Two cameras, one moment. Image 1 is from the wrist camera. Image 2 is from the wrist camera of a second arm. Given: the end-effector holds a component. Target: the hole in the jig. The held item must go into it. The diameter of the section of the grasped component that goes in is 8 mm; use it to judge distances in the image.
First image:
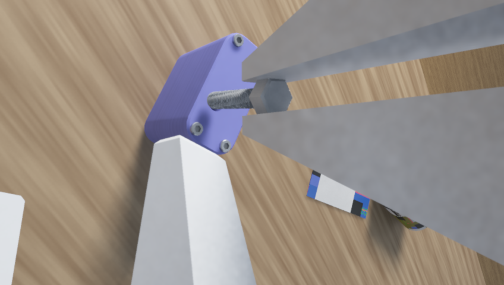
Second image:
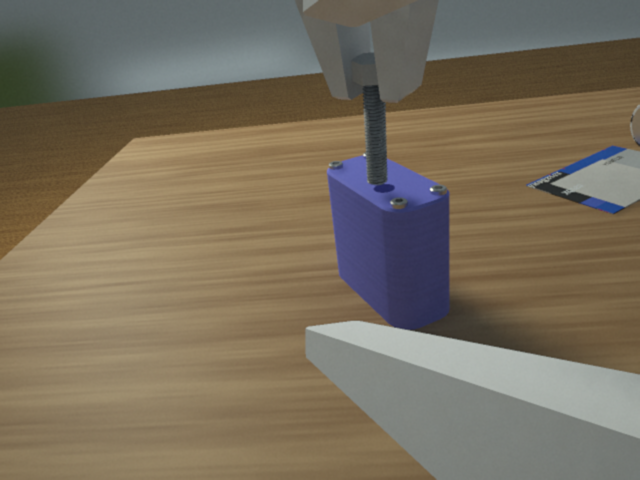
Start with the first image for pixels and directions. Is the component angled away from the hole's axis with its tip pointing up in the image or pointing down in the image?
up
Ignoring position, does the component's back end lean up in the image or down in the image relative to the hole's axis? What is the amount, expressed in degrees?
3° down
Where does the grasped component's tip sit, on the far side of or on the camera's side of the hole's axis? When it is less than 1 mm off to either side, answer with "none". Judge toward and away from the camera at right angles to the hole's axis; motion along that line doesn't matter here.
camera's side
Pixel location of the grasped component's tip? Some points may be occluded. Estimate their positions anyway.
(214, 100)
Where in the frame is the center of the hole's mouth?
(216, 102)
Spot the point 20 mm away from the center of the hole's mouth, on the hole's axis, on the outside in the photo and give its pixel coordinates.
(241, 98)
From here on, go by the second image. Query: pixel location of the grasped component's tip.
(377, 180)
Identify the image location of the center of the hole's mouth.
(384, 188)
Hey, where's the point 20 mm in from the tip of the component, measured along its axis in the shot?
(375, 130)
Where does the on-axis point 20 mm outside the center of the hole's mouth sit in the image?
(381, 138)
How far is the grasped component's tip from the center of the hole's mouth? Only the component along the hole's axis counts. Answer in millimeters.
4.7 mm
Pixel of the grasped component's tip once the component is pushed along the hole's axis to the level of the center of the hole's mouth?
(378, 192)
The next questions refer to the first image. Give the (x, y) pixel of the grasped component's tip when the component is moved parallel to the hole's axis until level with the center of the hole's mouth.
(208, 101)
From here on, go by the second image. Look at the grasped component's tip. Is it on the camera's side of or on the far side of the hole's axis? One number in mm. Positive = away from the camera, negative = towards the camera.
-3.3
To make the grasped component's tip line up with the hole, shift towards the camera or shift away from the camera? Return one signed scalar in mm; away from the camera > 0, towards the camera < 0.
+3.3
